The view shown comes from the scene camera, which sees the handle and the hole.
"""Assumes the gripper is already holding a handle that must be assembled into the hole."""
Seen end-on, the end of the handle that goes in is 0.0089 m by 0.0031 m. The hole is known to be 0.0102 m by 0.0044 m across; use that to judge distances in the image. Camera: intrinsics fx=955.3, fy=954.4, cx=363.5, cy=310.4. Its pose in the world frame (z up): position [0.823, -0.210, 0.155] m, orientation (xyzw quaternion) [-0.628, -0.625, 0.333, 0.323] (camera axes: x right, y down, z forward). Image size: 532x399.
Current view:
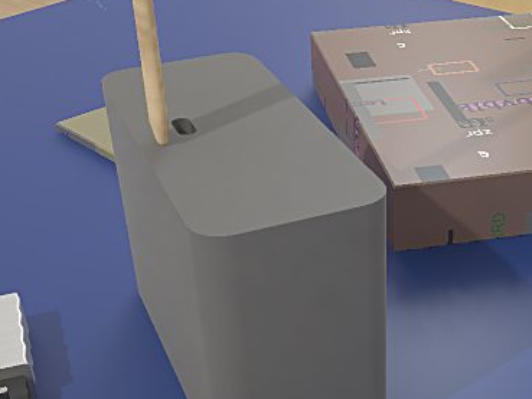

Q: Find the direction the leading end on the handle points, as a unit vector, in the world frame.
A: [0.09, 0.01, -1.00]
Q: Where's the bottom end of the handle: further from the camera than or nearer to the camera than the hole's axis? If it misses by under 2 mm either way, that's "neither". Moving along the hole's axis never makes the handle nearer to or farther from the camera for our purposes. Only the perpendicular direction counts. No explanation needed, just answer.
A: Nearer
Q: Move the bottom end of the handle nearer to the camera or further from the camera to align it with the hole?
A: Further
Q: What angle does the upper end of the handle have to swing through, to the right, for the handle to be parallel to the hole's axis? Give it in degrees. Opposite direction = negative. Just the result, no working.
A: -0.5
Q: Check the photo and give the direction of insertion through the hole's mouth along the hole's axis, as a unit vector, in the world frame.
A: [0.00, 0.00, -1.00]
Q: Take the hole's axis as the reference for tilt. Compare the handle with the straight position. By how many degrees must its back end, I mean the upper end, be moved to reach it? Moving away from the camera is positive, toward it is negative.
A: -5.4°
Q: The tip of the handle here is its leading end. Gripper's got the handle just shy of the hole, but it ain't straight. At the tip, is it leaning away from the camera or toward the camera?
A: Toward
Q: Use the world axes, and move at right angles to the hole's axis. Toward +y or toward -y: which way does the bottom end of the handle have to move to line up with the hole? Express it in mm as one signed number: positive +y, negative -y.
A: 4
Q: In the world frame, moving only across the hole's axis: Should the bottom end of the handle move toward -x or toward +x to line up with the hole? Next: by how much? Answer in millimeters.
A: 9 mm -x
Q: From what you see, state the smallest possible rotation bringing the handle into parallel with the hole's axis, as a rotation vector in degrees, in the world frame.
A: [-1, 5, 0]
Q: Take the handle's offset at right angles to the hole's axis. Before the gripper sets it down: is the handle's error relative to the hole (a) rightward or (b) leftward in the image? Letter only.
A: b
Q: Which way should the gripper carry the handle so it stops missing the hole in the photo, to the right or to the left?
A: It should carry it to the right.
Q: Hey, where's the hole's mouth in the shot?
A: [183, 126]
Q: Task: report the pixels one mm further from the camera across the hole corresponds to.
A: 1.7
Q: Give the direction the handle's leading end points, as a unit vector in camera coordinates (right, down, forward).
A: [0.03, 0.87, 0.49]
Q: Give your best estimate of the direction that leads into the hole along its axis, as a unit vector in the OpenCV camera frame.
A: [0.01, 0.82, 0.57]
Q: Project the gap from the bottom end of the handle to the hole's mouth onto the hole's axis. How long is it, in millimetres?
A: 0 mm
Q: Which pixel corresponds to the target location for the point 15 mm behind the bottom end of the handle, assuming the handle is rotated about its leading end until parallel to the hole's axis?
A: [152, 76]
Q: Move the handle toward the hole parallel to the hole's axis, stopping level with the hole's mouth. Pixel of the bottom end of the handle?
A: [161, 142]
